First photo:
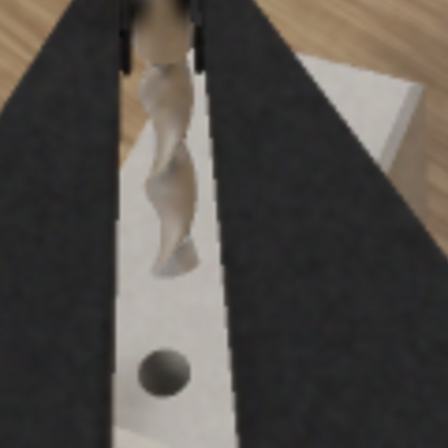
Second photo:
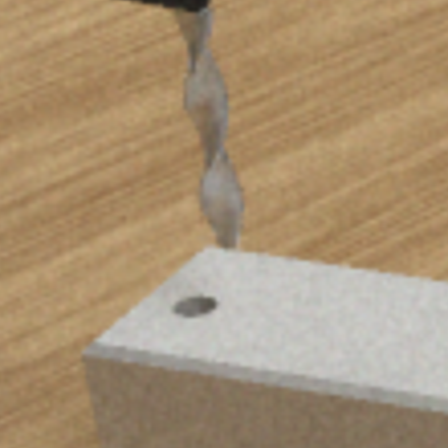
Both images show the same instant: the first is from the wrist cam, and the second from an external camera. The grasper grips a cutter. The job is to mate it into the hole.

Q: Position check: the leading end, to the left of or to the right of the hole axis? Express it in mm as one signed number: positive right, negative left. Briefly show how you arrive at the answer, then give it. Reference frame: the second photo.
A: Leading end at (226, 240), hole at (195, 306)
Gap along the axis ≈ 11.3 mm
Pushed straight in, it lands at (240, 311)
Its miss has a component of 43.0 px right
Scale that way ≈ 7.17 px/mm
Offset = 43.0 / 7.17 = 6.0 mm
Final answer: 6.0
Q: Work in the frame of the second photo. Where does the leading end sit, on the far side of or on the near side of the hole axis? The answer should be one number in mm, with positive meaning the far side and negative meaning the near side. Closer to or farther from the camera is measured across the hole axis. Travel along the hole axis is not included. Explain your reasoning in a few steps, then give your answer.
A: The second photo: leading end at (226, 240), hole at (195, 306)
The first photo: leading end at (174, 267), hole at (164, 372)
Let g be the gap along the axis, d the offset away from the second photo's camera, and s the offset to the right in the second photo
s ≈ 6.0 mm
In the second photo it looks 8.5 mm out along the axis: 0.9 g + 0.45 d = 8.5
In the first photo it looks 3.6 mm across the axis (right is positive): -1.0 d - 0.01 s = 3.6
Solving: g = 11.3 mm, d = -3.7 mm
Final answer: -3.7
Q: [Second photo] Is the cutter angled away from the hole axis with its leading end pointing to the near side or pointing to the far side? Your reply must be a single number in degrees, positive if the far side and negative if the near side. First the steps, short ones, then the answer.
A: If it were straight, the cutter would be seen about 64° from end-on
It's seen about 60° from end-on
Its tail end leans 64 - 60 = 4° to the near side, so its leading end points to the far side
Final answer: 4
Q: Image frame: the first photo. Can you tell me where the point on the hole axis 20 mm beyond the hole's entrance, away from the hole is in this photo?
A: (143, 272)
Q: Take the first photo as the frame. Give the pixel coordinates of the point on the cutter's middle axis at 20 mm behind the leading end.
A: (168, 151)
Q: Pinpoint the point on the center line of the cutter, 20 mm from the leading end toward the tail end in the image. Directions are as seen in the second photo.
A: (207, 114)
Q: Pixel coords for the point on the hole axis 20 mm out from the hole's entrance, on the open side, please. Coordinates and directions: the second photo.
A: (170, 179)
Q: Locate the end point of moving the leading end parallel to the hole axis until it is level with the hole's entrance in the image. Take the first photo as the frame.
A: (184, 323)
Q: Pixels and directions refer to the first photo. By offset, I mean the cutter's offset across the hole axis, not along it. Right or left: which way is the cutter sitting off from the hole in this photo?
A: right
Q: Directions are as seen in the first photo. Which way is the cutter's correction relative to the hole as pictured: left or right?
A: Left
